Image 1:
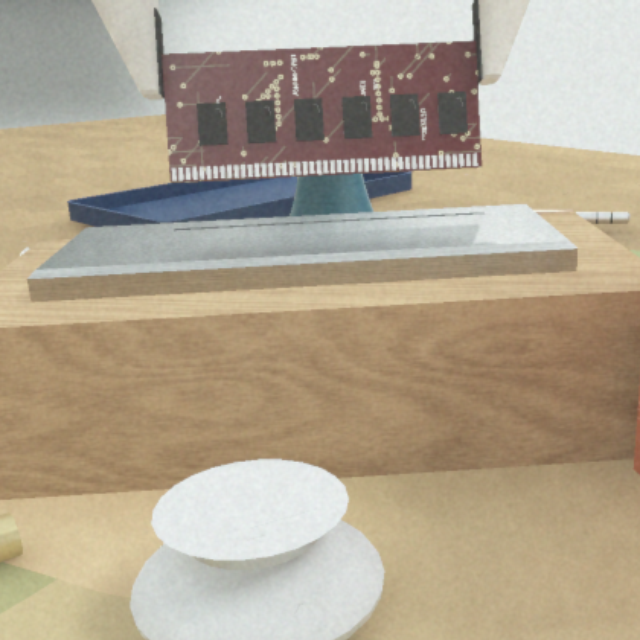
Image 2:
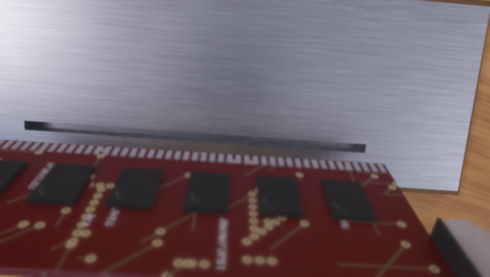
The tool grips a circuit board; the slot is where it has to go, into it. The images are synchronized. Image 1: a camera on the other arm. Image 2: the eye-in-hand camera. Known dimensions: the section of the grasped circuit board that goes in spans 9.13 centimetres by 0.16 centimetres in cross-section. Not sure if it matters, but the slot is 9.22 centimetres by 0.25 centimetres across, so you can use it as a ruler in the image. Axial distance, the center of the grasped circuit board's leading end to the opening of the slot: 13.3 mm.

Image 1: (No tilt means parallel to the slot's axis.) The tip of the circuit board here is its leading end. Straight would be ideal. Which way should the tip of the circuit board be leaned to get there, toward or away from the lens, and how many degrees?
Away from the lens, 18.8°

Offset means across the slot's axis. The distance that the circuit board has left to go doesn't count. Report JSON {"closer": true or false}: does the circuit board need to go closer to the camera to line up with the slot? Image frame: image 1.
{"closer": true}

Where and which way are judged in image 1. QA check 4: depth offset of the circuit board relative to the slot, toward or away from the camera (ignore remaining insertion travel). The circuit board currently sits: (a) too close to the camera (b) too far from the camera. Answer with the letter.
b
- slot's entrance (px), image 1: (330, 221)
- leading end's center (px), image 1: (327, 174)
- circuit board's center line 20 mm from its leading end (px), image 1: (323, 106)
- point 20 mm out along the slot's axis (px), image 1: (326, 152)
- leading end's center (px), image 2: (194, 154)
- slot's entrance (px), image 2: (199, 137)
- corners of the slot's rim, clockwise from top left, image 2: (29, 120), (361, 143), (360, 152), (30, 130)
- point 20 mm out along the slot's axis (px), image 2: (191, 152)
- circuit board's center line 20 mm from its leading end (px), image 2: (183, 208)
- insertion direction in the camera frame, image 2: [-0.04, -0.17, 0.98]
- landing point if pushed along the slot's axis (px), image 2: (199, 144)
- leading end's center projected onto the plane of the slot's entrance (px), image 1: (330, 220)

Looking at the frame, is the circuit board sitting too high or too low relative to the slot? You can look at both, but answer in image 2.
Too low

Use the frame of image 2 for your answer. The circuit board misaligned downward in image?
Yes

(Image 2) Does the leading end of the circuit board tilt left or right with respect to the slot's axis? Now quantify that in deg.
1.5° right
